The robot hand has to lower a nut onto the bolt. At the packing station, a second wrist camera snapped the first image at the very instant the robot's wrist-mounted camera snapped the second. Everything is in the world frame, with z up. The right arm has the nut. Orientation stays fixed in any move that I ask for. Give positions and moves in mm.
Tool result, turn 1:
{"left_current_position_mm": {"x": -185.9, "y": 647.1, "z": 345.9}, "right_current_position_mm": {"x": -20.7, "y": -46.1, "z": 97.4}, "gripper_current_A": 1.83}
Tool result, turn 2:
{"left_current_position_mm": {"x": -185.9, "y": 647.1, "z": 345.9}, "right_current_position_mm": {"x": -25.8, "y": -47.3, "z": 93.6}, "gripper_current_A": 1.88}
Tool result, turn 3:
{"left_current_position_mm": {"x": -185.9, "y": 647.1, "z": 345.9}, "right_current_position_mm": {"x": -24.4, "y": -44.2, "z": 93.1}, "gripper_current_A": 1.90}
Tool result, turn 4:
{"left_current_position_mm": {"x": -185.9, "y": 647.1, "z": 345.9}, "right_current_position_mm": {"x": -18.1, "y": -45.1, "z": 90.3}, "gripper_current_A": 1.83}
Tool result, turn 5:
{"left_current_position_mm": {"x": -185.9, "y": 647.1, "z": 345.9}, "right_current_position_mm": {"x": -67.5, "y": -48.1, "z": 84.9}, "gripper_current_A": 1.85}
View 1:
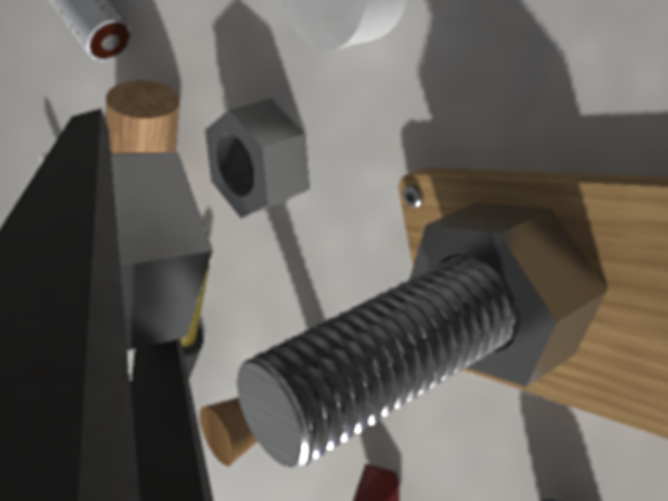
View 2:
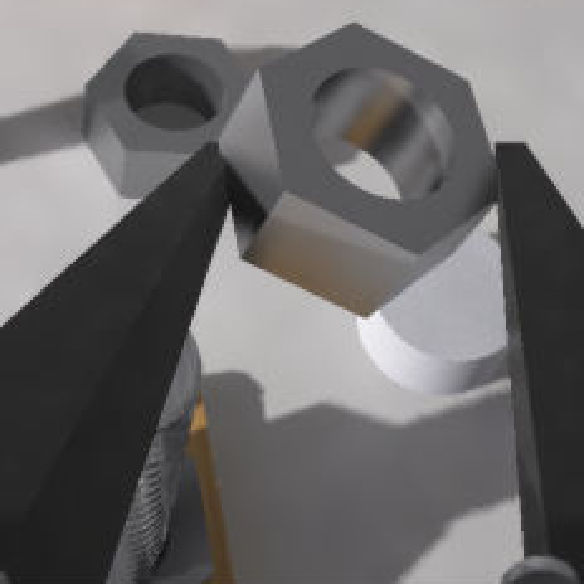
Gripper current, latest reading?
1.85 A

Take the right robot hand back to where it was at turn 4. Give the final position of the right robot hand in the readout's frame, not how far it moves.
{"x": -18.1, "y": -45.1, "z": 90.3}

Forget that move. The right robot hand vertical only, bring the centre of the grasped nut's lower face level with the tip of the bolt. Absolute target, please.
{"x": -67.5, "y": -48.1, "z": 80.0}

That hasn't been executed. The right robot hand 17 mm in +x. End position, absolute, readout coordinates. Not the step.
{"x": -50.5, "y": -48.1, "z": 84.9}
